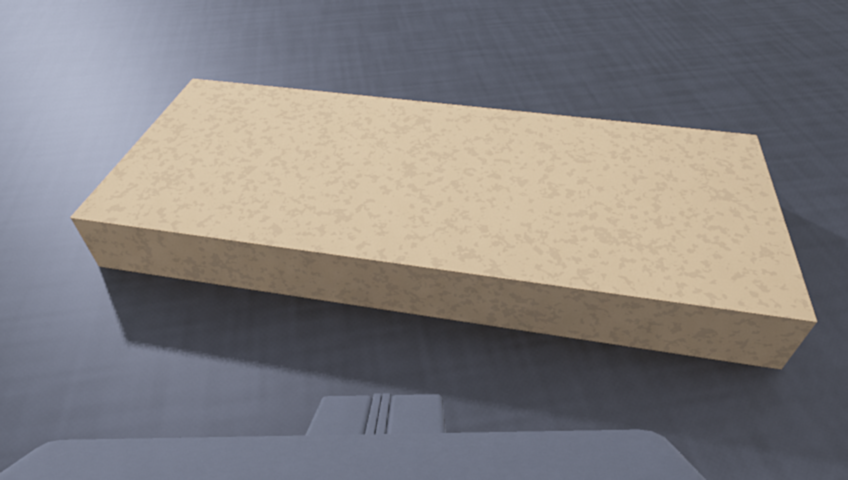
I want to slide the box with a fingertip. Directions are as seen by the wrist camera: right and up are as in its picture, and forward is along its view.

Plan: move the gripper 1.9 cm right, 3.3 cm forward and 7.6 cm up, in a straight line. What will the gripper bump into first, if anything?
The box
